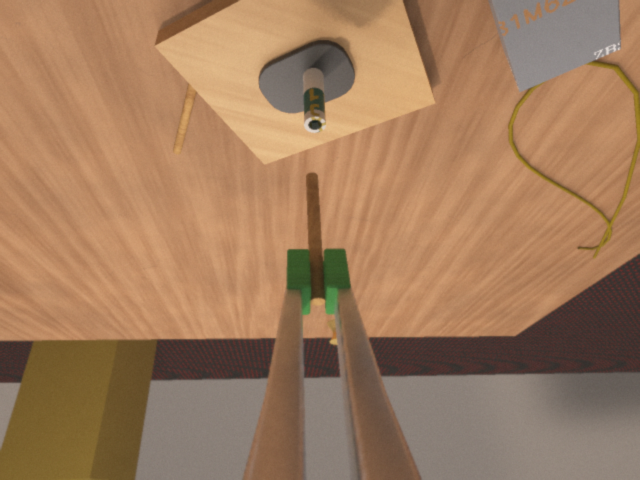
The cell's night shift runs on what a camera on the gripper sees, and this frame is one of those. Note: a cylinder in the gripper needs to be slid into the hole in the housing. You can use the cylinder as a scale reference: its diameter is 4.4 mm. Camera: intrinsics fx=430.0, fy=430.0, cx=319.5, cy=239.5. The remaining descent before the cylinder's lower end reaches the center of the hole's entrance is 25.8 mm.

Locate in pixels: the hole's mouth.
[315, 124]

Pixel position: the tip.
[311, 176]

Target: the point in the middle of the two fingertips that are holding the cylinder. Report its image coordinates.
[316, 262]

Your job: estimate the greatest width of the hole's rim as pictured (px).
14 px

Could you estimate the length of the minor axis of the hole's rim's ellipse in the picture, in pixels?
10 px

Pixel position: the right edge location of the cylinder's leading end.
[318, 176]

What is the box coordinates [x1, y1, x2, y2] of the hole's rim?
[308, 119, 322, 129]

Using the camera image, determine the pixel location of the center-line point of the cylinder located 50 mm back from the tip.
[317, 299]

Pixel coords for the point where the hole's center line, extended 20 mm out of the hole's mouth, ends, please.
[316, 164]

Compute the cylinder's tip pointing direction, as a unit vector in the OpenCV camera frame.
[-0.04, -0.80, 0.60]

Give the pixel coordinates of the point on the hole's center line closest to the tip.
[317, 177]

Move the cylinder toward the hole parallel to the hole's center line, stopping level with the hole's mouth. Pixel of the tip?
[310, 124]

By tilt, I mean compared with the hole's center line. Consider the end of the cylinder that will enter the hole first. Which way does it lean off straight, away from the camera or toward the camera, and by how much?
Away from the camera, 7°

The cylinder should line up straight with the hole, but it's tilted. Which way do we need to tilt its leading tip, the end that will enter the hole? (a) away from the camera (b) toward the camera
b

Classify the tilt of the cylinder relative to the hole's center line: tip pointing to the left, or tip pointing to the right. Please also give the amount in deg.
left, 1°
